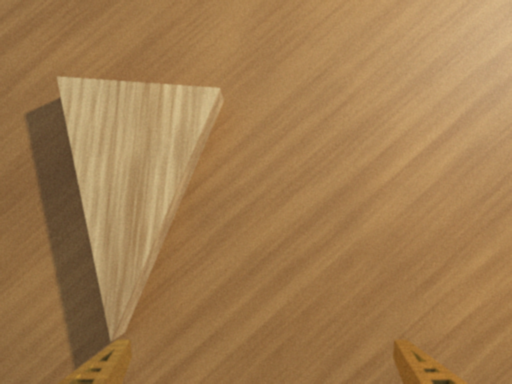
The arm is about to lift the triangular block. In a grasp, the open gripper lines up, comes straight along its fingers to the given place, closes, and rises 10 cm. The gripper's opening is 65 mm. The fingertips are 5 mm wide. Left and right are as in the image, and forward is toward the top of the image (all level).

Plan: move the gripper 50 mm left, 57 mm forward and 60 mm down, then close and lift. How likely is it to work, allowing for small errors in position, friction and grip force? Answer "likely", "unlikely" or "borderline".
borderline
